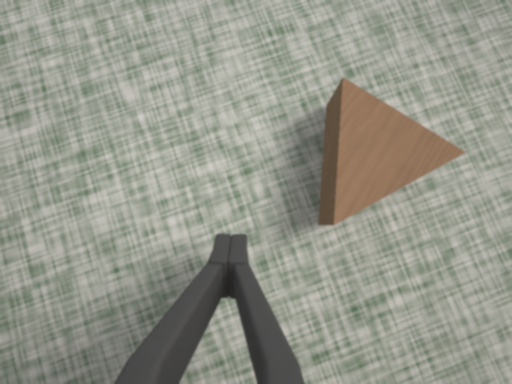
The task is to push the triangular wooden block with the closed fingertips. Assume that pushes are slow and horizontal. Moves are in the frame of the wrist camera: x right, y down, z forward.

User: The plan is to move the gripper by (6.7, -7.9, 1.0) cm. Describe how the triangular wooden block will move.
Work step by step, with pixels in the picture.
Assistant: The push goes from (232, 251) to (372, 82).
In the picture, it goes mostly up.
The center of mass is at (367, 158). Projected to the push's height, it's at (375, 153).
The push's line passes left of the center of mass.
Pushing up, left of the center of mass, turns it clockwise.
Answer: It slides, and turns clockwise by about 20° (seen from above).

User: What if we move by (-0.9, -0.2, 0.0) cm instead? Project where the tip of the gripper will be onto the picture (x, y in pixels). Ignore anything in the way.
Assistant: (211, 247)
